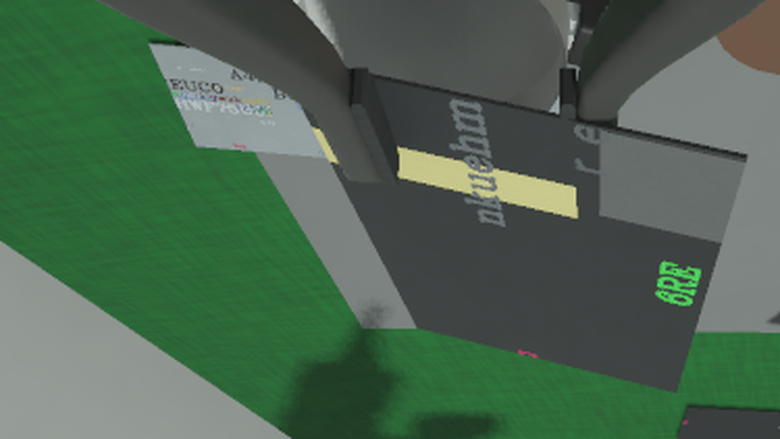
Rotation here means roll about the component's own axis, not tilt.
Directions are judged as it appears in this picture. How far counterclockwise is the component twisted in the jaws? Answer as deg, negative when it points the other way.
-15

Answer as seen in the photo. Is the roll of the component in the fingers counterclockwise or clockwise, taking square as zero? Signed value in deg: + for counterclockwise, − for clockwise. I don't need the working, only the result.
-15

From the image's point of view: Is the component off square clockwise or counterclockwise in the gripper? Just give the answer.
clockwise
